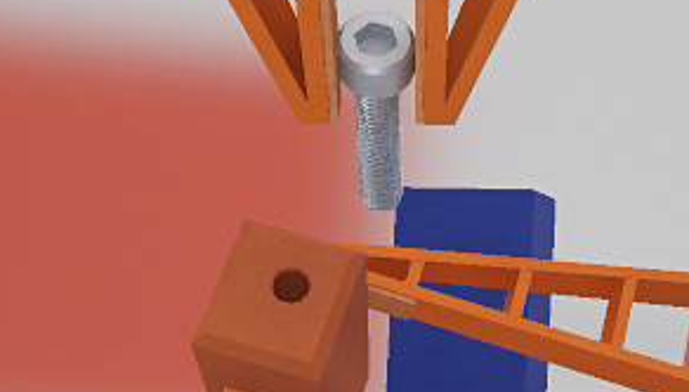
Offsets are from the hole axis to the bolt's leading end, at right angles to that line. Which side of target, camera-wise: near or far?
Near.
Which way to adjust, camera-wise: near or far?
Far.
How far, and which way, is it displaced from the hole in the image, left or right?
10.0 mm right
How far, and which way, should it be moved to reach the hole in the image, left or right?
10.0 mm left
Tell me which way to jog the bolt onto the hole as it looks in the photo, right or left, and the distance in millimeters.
Left, 10.0 millimeters
